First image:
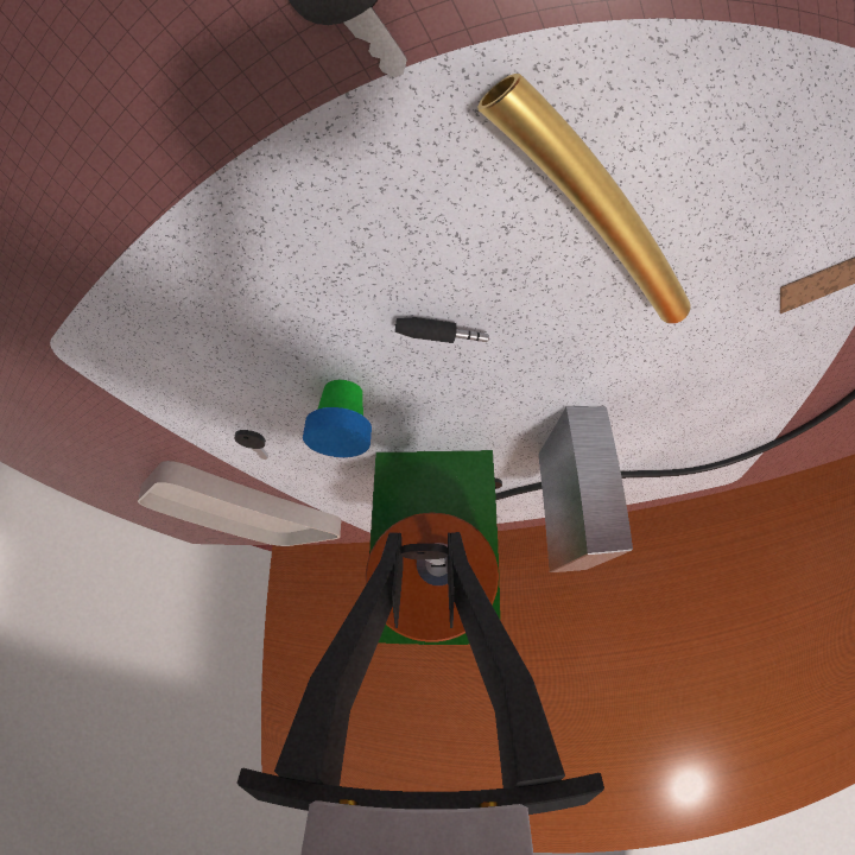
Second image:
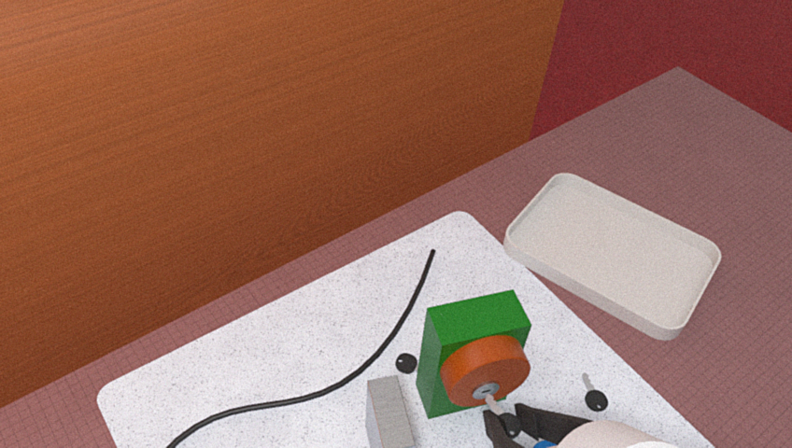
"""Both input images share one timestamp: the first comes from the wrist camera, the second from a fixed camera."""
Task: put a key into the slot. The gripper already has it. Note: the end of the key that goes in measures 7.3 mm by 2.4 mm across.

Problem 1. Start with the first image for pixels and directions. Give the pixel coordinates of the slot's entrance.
(438, 564)

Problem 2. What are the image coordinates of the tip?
(438, 562)

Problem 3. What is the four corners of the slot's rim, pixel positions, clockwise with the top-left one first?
(430, 561), (446, 561), (446, 566), (430, 566)

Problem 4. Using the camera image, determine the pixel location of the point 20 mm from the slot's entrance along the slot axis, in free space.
(437, 558)

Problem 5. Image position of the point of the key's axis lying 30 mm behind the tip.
(424, 551)

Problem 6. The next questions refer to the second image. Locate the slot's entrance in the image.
(486, 391)

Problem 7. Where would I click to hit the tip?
(487, 394)

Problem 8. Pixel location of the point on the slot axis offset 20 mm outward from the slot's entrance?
(495, 413)

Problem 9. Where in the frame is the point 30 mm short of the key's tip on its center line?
(507, 426)

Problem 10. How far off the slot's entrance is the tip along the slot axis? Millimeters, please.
3 mm

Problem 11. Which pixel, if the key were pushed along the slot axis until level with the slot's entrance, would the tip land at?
(485, 391)

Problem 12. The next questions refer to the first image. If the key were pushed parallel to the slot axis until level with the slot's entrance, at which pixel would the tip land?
(438, 563)

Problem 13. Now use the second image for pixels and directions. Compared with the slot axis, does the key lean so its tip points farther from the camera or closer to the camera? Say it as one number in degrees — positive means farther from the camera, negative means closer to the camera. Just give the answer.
-4.6

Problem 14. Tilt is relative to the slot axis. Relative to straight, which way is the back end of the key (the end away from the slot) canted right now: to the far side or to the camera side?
Far side

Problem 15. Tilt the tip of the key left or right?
Right

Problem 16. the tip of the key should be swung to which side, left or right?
right
